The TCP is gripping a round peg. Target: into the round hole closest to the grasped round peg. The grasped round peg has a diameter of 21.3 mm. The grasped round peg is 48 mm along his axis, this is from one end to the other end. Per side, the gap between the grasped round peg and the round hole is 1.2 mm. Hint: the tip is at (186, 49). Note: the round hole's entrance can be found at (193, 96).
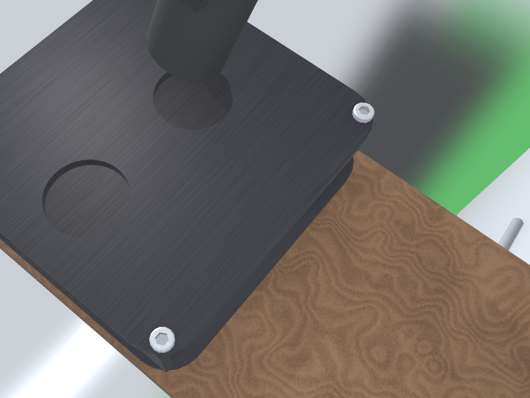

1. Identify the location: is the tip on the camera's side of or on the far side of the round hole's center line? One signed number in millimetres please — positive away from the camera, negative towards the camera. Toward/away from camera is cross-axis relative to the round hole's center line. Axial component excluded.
0
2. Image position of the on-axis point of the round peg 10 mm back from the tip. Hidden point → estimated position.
(198, 19)
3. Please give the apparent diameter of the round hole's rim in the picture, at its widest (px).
80 px
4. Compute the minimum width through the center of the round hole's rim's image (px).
65 px
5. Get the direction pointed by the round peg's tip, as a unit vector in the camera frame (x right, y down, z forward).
[-0.37, 0.40, 0.84]
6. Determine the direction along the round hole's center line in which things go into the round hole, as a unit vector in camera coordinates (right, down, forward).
[-0.03, 0.37, 0.93]
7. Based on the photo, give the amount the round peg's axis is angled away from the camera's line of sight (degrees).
49°
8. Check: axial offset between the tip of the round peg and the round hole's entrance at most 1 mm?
no
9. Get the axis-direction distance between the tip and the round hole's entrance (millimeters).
19 mm
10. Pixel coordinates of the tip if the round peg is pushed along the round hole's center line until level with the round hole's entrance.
(189, 96)
